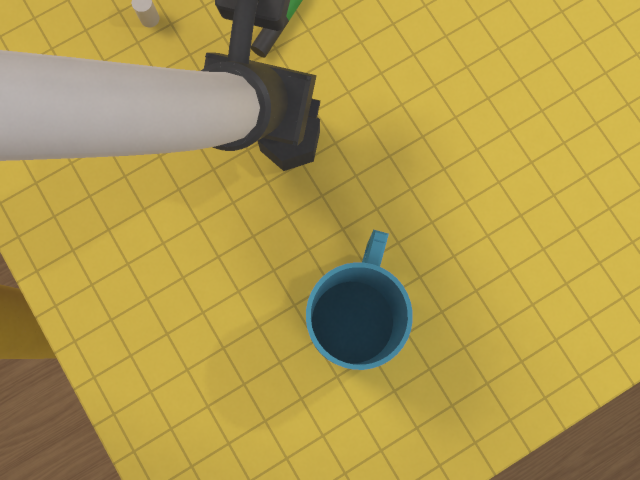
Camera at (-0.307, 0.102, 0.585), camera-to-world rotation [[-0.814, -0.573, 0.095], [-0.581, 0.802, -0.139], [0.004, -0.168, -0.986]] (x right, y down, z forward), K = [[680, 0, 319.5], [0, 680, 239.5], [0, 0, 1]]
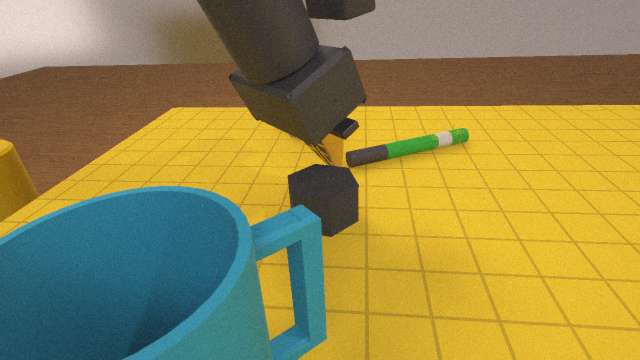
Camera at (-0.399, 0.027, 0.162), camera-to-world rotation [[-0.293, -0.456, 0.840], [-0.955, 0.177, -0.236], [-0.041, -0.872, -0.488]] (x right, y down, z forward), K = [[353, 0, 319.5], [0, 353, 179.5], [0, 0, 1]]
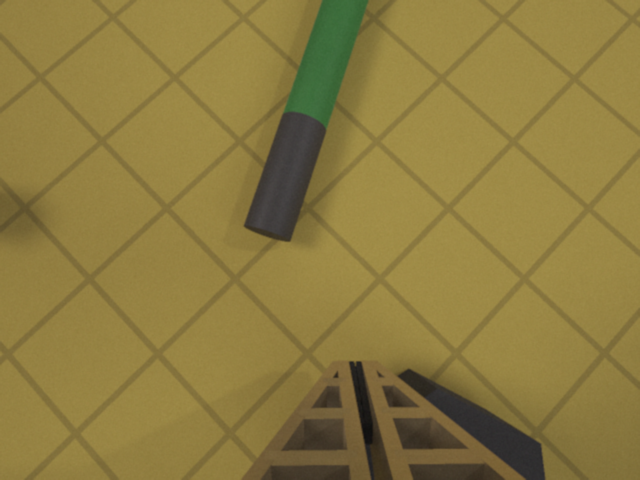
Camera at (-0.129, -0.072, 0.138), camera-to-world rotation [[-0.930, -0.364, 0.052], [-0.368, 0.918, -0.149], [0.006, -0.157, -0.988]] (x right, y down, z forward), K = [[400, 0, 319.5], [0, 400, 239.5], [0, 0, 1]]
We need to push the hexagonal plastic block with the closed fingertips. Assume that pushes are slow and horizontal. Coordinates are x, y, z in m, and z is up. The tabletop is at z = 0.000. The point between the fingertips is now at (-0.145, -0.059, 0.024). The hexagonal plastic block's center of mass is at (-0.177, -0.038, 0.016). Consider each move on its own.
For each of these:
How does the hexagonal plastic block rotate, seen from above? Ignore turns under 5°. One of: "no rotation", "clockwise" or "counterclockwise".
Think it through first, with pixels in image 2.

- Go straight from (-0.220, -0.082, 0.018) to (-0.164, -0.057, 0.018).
Center of mass: (322, 198)
Path: (402, 215) to (341, 184)
Looking along the push, its line passes 0.023 m right of the center of mass.
Pushing on the right turns it counterclockwise.
Answer: counterclockwise

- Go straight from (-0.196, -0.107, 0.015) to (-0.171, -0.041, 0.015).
Center of mass: (322, 198)
Path: (415, 194) to (324, 195)
Looking along the push, its line passes 0.006 m right of the center of mass.
Pushing on the right turns it counterclockwise.
Answer: counterclockwise

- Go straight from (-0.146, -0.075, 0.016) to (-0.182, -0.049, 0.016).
Center of mass: (322, 198)
Path: (353, 172) to (339, 199)
Looking along the push, its line passes 0.012 m left of the center of mass.
Pushing on the left turns it clockwise.
Answer: clockwise

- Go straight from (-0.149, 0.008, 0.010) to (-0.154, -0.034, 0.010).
Center of mass: (322, 198)
Path: (259, 199) to (310, 192)
Looking along the push, its line passes 0.023 m left of the center of mass.
Pushing on the left turns it clockwise.
Answer: clockwise
